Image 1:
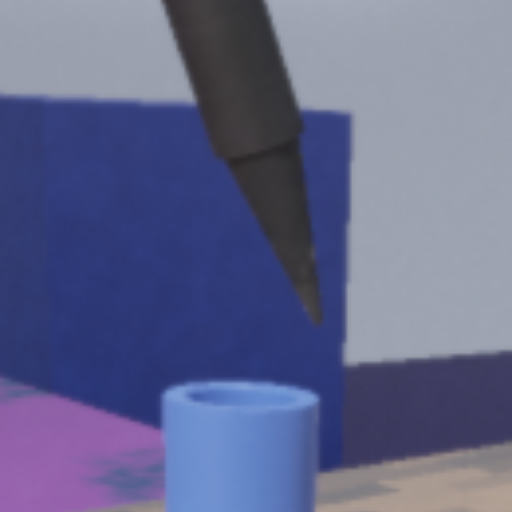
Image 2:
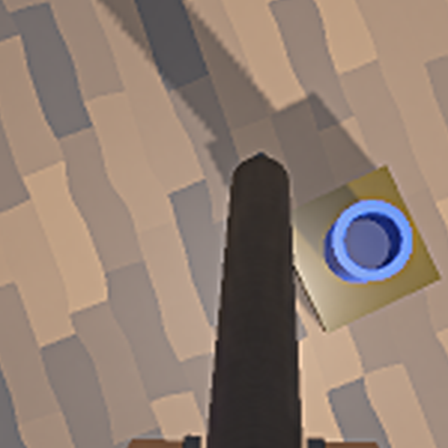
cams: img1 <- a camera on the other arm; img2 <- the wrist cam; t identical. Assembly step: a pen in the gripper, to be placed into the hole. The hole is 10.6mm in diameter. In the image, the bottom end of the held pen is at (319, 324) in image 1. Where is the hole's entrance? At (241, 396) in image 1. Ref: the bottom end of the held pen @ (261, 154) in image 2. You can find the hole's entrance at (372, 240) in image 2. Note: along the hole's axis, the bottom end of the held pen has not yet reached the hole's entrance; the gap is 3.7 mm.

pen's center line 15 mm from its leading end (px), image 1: (275, 191)
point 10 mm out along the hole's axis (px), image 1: (243, 290)
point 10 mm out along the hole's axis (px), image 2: (376, 237)
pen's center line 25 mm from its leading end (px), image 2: (260, 192)
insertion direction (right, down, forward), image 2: [0.00, 0.09, 1.00]
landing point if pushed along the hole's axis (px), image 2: (261, 156)
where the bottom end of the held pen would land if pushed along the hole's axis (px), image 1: (318, 358)
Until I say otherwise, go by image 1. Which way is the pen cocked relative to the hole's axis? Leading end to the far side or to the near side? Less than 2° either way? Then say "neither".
far side
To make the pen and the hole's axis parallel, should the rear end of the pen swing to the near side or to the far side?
far side
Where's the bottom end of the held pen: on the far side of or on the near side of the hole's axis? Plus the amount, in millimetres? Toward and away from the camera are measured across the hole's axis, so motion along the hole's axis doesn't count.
25 mm to the far side
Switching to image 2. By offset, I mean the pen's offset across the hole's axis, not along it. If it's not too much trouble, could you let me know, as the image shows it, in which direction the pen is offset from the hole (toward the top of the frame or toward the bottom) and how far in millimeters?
Toward the top of the frame, 16 mm
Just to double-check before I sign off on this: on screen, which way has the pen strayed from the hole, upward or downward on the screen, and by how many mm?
Upward, 16 mm
